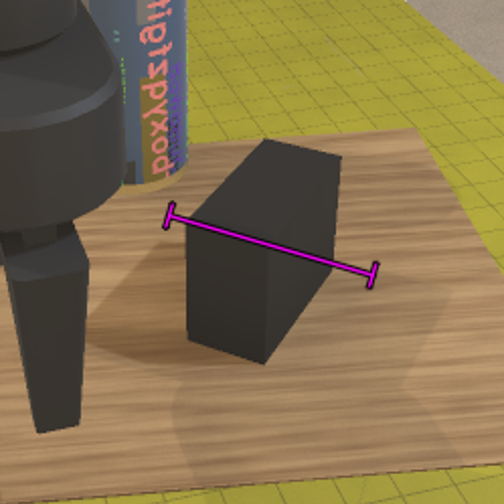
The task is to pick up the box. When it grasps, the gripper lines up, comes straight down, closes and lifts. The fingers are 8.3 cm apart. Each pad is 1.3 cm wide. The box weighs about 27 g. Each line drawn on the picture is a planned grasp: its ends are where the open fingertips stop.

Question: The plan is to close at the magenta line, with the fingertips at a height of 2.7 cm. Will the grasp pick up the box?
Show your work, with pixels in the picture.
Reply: Open fingertips: (169, 215) and (372, 275)
Way in: clear.
The fingers overlap it by 2.5 cm from their tips.
Width at the pads: 3.1 cm
Once gripped, the pads press on it head-on.
Weight: about 27 g
Center of mass: (264, 247), 0.1 cm horizontally from the middle of where it's gripped
The pads can hold that.
Answer: Yes.
